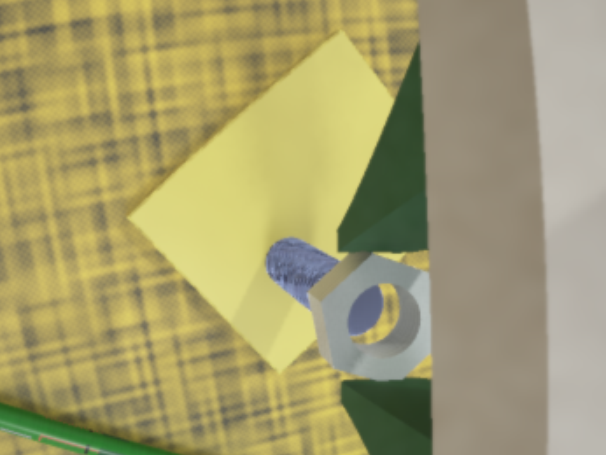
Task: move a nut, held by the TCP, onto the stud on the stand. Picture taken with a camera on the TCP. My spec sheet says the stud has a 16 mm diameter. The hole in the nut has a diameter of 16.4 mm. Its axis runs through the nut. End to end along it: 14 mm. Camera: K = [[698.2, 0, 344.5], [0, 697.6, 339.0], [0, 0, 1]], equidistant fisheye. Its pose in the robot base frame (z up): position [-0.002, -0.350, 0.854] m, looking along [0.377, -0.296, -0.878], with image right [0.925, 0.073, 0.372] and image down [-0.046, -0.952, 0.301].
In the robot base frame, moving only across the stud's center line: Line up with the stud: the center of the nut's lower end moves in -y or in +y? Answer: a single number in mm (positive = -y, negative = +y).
2

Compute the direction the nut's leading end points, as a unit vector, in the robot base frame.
[0.13, -0.08, -0.99]

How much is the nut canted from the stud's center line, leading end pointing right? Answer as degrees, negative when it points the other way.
7

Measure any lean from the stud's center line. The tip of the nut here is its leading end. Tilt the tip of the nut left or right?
Left

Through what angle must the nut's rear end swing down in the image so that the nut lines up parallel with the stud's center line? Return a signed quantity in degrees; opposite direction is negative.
5

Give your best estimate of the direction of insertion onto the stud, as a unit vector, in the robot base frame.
[0.00, 0.00, -1.00]

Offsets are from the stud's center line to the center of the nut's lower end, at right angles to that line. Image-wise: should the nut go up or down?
Down

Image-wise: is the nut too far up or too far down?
Too far up

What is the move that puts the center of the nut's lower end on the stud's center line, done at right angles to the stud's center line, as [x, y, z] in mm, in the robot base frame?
[1.2, -1.7, 0.0]

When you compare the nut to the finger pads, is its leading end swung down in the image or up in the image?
Up
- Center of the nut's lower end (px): (366, 309)
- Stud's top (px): (355, 306)
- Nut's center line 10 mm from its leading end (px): (379, 318)
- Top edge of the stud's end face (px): (355, 277)
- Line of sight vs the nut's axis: 20 degrees
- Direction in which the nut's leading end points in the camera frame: [-0.26, -0.22, 0.94]
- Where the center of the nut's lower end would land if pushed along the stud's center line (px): (351, 299)
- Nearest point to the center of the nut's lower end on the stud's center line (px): (370, 316)
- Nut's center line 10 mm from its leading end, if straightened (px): (384, 321)
